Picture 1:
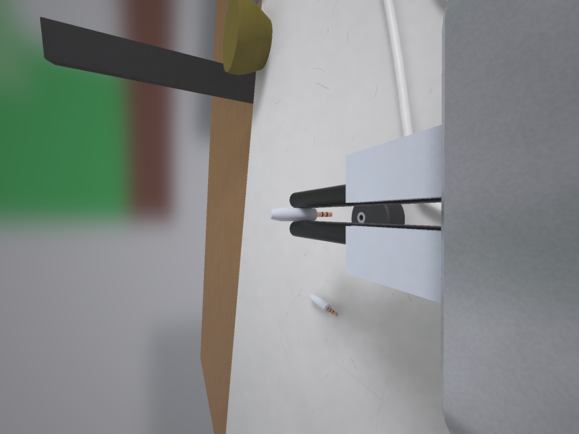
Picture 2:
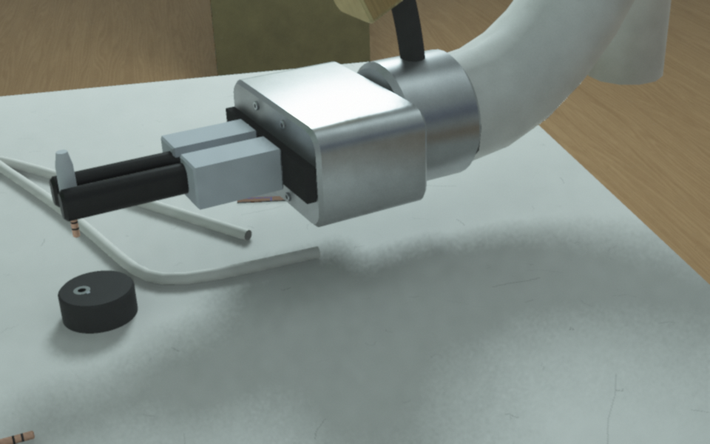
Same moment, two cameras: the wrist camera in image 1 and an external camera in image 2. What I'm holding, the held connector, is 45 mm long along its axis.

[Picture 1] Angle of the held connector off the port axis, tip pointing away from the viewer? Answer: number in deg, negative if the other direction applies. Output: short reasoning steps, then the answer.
If it were straight, the held connector would be seen about 54° from end-on
It's seen about 54° from end-on
Its rear end leans 54 - 54 = 0°
=> 0
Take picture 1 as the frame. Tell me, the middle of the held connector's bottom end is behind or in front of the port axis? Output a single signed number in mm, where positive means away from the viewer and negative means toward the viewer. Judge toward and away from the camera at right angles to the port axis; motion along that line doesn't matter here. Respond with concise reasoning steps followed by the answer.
Picture 1: tip at (331, 214), port at (361, 217)
Picture 2: tip at (76, 236), port at (81, 290)
Let g be the gap along the axis, d the offset away from picture 1's camera, and s the offset downward in picture 1
s ≈ -2.4 mm
In picture 1 it looks 19.4 mm out along the axis: 0.74 g + 0.67 d + 0.01 s = 19.4
In picture 2 it looks 2.2 mm across the axis (right is positive): -0.99 d + 0.17 s = 2.2
Solving: g = 28.6 mm, d = -2.6 mm
=> -2.6
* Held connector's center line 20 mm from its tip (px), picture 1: (306, 214)
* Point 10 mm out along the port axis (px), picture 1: (350, 217)
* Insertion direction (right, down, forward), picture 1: [0.89, -0.01, 0.45]
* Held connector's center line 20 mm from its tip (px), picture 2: (70, 199)
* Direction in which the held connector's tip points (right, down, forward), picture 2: [0.03, 0.90, 0.44]
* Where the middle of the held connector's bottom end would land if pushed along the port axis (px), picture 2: (85, 286)
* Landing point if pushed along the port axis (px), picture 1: (363, 214)
